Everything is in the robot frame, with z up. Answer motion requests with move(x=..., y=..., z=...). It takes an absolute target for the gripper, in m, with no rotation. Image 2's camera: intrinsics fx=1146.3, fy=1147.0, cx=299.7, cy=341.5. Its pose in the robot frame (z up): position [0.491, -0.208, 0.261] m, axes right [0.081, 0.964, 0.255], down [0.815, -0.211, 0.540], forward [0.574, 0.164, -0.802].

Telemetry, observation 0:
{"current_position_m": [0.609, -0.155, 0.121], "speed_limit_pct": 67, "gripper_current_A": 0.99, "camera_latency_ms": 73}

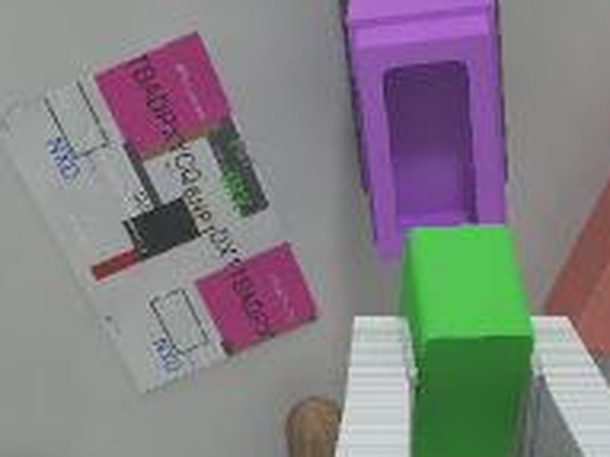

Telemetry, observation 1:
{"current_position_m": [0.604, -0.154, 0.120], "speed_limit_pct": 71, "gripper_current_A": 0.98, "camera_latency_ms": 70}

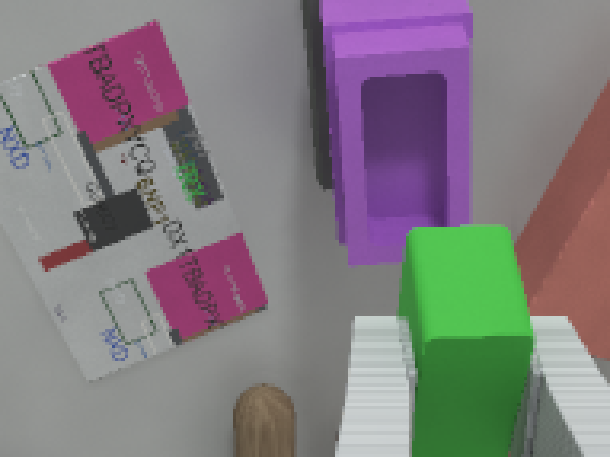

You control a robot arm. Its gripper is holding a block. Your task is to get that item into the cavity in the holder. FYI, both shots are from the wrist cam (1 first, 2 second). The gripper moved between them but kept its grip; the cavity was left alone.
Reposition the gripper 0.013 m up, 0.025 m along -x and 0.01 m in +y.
move(x=0.579, y=-0.144, z=0.133)
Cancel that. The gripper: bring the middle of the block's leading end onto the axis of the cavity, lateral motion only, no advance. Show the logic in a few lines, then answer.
Now at [0.604, -0.154, 0.120]
Move by [0.000, -0.002, 0.000]
x: 0.604 + 0.000 = 0.604
y: -0.154 - 0.002 = -0.156
z: 0.120 + 0.000 = 0.120
=> move(x=0.604, y=-0.156, z=0.120)
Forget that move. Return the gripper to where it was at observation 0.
move(x=0.609, y=-0.155, z=0.121)
